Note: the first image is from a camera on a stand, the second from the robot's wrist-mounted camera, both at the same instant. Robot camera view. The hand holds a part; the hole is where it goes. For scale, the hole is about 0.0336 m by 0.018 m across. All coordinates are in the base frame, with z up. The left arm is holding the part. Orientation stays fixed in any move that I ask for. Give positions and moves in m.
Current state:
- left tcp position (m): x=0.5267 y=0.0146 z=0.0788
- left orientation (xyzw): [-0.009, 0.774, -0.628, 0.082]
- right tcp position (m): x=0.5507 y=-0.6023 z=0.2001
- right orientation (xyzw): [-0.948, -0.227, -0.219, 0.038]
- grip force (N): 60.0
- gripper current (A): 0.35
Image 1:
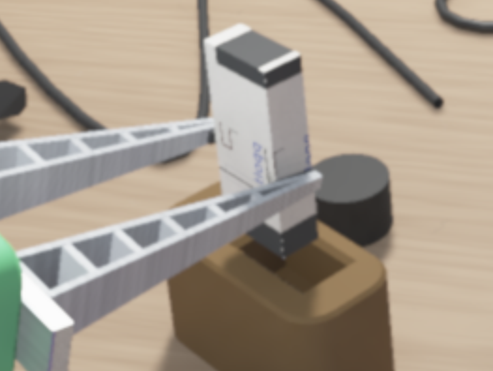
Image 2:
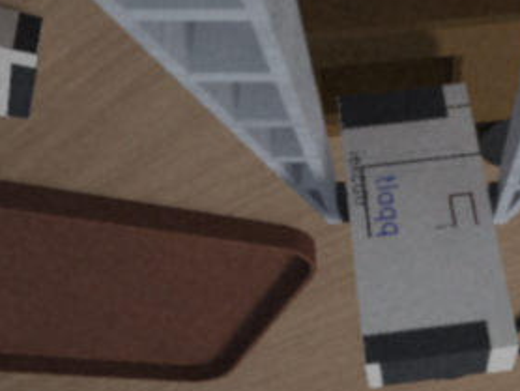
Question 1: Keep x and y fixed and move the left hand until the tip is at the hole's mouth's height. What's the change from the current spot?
x=0.0000 y=0.0000 z=-0.0094

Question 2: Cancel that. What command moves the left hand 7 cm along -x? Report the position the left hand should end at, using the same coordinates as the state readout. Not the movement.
x=0.4567 y=0.0146 z=0.0788
